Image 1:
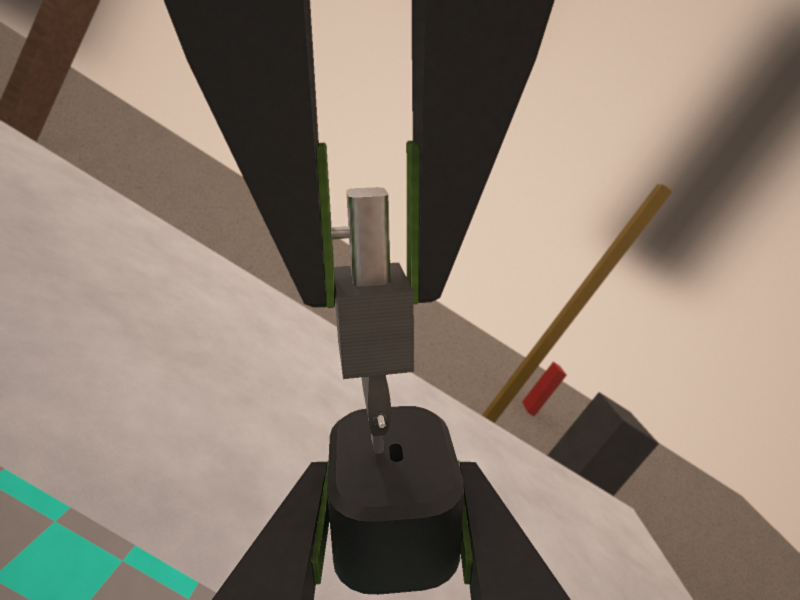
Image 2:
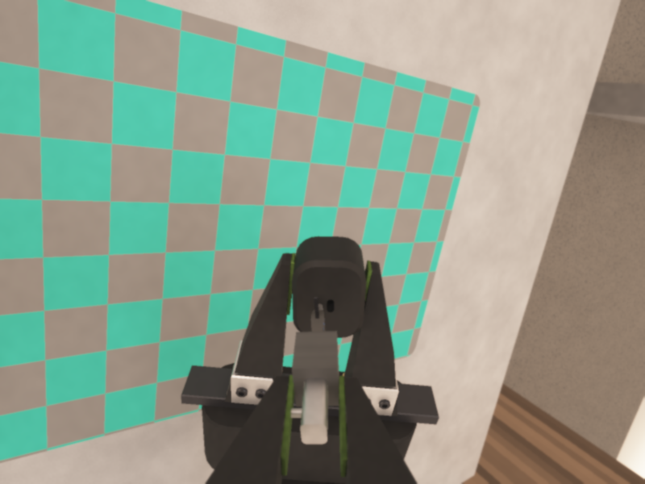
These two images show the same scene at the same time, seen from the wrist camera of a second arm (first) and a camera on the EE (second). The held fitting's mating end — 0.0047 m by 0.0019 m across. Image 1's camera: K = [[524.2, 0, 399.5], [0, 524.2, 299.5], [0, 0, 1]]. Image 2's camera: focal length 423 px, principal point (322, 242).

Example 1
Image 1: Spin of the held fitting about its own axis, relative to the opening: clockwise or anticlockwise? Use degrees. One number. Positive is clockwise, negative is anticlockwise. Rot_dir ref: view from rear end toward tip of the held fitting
-4

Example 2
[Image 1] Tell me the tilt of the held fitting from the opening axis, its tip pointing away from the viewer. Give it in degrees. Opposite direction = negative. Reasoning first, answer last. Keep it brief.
Tip at (377, 446)
30 mm back along its center line: (371, 304)
If it were straight, that would be at (373, 304)
The difference has a component of 0.4 px toward the viewer
At about 2.33 px/mm, that's 0.4 / 2.33 = 0.2 mm
Its rear end leans asin(0.2 / 30) = 0° that way
=> 0

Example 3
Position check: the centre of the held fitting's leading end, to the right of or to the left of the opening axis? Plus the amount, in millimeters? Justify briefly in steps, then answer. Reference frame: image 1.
Tip at (377, 446), opening at (396, 452)
Gap along the axis ≈ 1.9 mm
Pushed straight in, it lands at (377, 453)
Its miss has a component of 18.2 px to the left
Scale that way ≈ 5.12 px/mm
Offset = 18.2 / 5.12 = 3.6 mm
=> 3.6 mm left
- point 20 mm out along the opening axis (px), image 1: (394, 363)
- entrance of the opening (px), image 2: (330, 306)
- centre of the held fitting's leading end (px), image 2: (319, 309)
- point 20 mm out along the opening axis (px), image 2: (330, 345)
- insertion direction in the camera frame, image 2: [0.01, -0.46, 0.89]
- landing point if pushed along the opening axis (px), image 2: (320, 305)

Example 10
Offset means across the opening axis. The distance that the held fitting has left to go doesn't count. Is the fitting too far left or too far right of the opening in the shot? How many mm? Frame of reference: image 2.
Left, 3.6 mm

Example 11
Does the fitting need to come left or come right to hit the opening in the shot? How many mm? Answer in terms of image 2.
Right, 3.6 mm

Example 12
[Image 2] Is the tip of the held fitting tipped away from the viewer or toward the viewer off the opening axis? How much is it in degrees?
0°

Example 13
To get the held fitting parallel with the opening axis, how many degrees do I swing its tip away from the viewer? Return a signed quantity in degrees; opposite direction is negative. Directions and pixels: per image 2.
0
